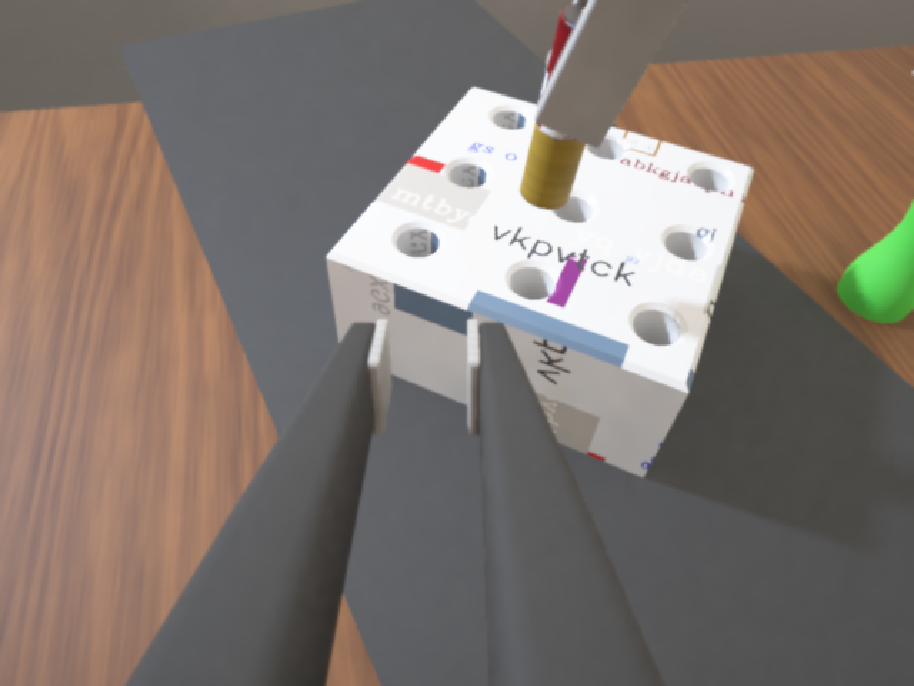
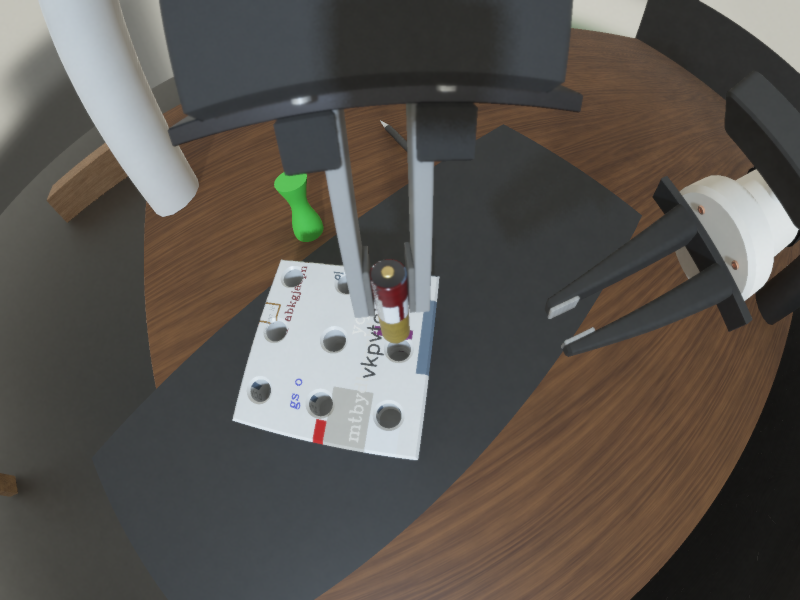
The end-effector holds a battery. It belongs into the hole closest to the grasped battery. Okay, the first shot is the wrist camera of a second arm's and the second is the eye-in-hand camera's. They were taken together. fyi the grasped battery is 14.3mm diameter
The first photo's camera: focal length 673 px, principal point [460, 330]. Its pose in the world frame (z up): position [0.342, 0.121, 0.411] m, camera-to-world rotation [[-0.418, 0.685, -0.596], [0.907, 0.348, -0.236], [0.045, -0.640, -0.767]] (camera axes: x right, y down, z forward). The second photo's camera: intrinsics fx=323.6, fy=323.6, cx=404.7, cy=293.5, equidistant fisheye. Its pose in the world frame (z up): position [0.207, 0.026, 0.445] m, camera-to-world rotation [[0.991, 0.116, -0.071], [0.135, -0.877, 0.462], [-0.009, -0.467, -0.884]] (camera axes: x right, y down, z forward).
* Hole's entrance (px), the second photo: [398, 348]
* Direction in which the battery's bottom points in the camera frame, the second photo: [0.03, 0.53, 0.85]
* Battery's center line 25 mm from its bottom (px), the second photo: [392, 306]
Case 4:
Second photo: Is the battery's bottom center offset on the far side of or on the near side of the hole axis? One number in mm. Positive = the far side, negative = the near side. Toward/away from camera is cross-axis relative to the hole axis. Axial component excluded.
-1
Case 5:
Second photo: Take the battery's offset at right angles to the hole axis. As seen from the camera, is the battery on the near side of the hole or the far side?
near
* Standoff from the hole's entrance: 33 mm
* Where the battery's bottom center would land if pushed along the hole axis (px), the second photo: [397, 350]
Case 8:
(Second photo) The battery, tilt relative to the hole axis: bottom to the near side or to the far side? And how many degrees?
4 deg to the near side
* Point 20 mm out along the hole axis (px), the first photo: [541, 232]
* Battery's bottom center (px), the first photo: [543, 194]
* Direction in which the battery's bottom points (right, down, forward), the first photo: [-0.12, 0.64, 0.76]
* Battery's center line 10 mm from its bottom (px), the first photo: [551, 164]
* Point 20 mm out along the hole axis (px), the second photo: [397, 337]
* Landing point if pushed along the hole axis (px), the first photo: [529, 277]
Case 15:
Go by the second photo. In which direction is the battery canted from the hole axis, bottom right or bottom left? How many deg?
1 deg right
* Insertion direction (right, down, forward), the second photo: [0.01, 0.47, 0.88]
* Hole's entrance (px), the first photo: [532, 279]
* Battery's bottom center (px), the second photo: [395, 330]
